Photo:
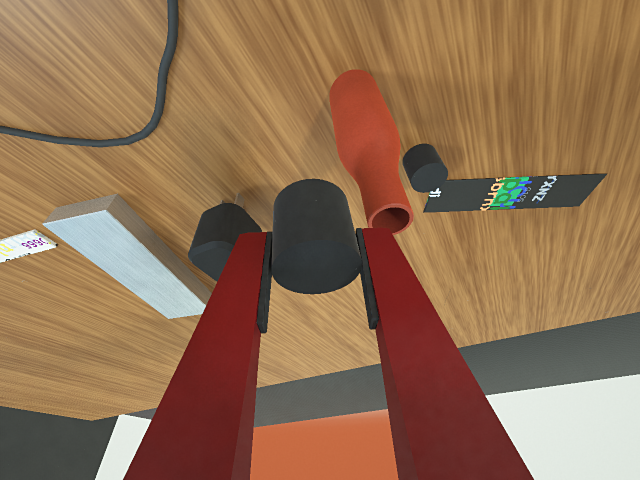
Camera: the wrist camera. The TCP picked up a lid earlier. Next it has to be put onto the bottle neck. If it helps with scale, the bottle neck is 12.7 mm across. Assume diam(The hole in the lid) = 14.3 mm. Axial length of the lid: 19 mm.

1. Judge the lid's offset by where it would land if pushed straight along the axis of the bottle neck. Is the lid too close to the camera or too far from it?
Too close
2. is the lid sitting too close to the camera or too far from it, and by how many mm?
too close to the camera, 11 mm
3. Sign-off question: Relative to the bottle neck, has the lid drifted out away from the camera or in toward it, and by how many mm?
In toward the camera, 11 mm
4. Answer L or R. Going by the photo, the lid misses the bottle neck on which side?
L
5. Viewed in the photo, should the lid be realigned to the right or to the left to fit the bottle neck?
Right
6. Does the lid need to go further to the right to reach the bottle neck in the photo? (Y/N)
Y
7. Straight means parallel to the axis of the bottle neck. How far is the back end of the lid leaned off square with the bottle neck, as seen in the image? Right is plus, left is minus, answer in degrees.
3°
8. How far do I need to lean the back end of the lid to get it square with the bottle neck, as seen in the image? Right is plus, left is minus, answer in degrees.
-3°
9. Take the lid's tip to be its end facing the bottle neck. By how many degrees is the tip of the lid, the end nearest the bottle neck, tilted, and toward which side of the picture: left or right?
3° to the left
